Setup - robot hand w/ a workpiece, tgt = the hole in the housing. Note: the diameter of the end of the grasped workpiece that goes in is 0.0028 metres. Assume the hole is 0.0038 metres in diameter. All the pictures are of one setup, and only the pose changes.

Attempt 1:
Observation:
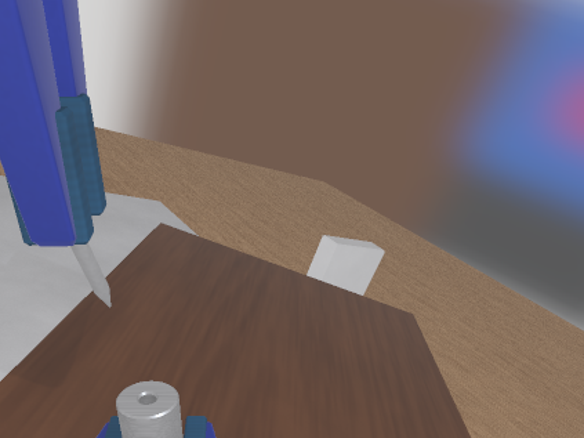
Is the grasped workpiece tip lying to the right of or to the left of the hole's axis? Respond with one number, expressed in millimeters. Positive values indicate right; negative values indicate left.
-4
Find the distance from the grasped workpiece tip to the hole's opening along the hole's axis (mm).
22

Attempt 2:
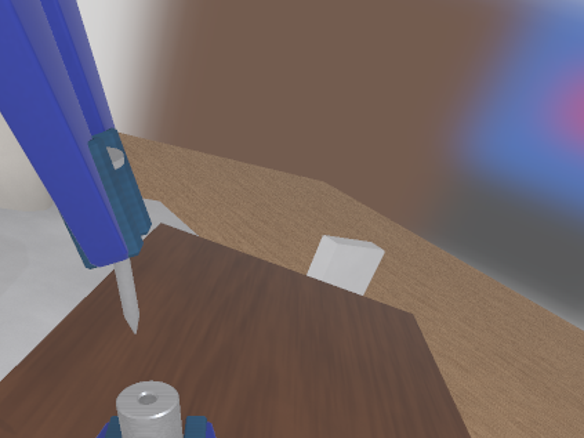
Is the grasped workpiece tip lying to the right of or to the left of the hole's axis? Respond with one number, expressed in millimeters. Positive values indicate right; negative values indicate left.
0
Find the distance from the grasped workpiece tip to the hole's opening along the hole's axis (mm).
16

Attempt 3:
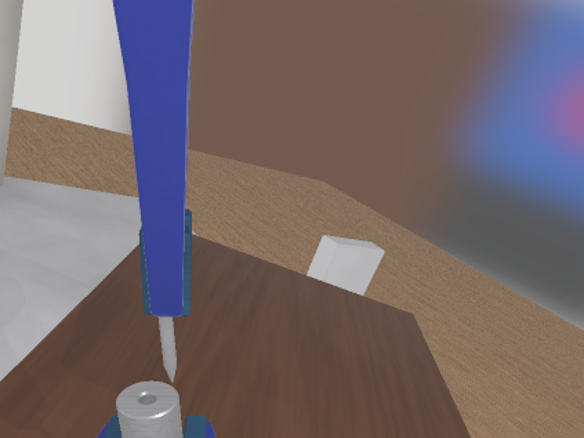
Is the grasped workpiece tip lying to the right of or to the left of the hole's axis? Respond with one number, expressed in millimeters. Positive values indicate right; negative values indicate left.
6
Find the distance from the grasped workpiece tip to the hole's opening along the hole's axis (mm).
1

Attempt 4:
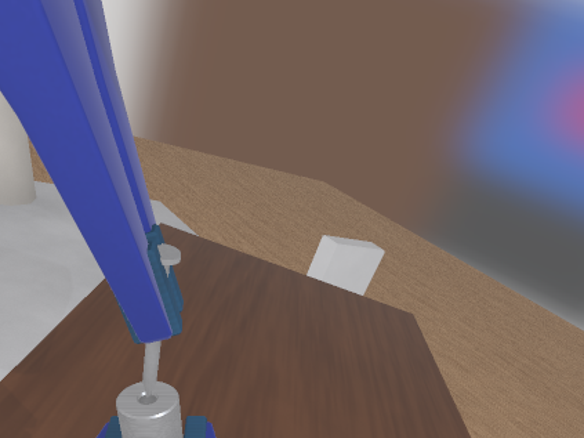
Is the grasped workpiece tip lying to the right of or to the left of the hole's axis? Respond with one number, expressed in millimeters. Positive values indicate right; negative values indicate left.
0
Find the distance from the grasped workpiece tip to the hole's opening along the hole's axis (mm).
1

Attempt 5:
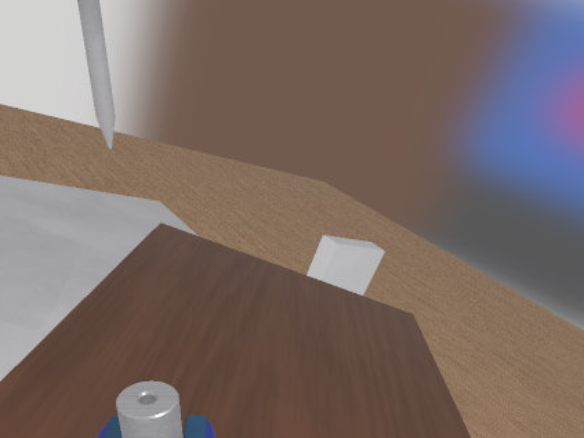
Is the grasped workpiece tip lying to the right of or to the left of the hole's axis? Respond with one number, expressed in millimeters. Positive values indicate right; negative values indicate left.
0
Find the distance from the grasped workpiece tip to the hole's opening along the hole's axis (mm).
48

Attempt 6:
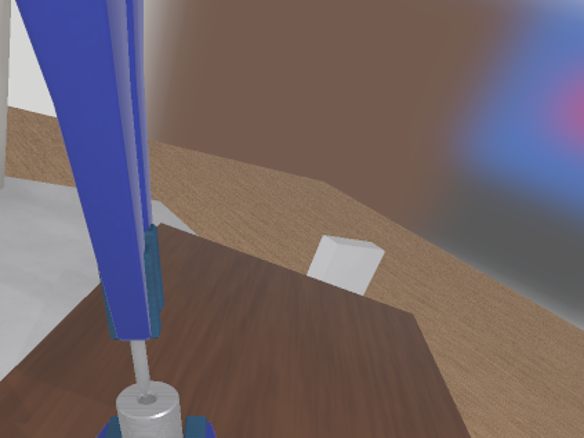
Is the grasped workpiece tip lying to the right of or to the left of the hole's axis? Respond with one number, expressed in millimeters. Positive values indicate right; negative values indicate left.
0
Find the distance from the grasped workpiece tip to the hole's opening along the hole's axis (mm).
0

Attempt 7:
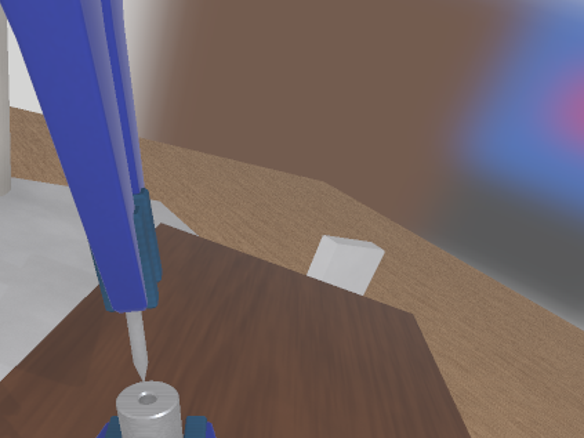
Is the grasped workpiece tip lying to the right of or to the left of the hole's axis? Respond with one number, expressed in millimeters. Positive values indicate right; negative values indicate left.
0
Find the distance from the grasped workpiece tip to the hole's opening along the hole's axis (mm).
7

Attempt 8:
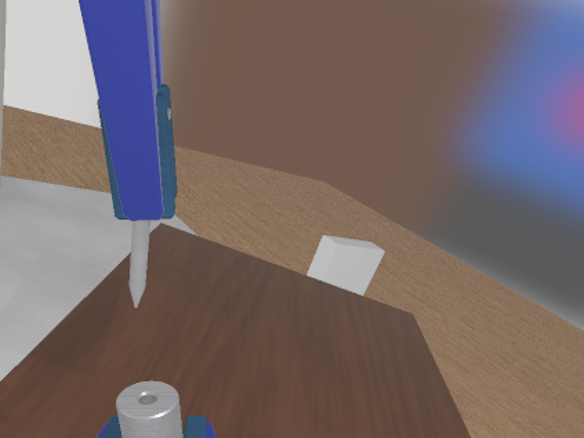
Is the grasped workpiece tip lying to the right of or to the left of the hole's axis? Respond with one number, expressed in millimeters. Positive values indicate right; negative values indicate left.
0
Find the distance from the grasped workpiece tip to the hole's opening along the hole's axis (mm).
22
